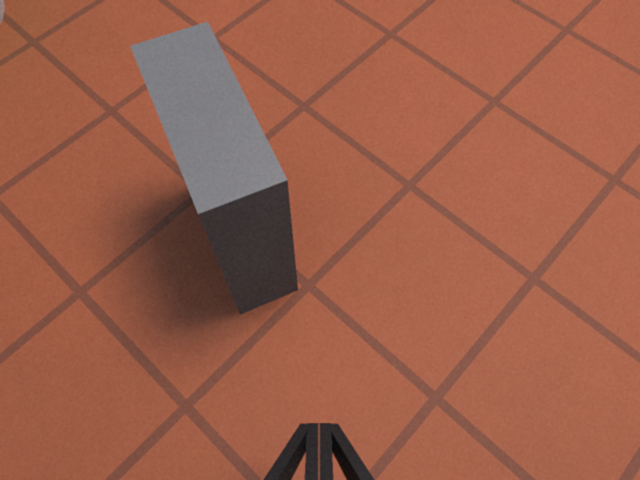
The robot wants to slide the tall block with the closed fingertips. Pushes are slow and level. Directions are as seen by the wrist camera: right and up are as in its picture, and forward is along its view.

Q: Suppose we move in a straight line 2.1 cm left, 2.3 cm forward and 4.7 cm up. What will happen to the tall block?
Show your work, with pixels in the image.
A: The push goes from (319, 431) to (242, 226).
In the image, it goes mostly up.
The center of mass is at (225, 184). Projected to the push's height, it's at (218, 160).
The push's line passes through the center of mass.
Pushing up, through the center of mass, slides it with almost no turn.
Answer: It slides along with almost no turn.

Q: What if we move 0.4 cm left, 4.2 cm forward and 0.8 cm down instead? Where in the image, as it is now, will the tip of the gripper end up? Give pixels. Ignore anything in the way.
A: (307, 409)

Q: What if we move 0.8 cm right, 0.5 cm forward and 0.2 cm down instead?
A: (352, 434)

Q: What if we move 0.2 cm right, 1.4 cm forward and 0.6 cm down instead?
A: (328, 435)

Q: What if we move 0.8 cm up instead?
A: (319, 395)

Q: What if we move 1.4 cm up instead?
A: (319, 368)

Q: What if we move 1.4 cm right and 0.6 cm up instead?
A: (380, 404)
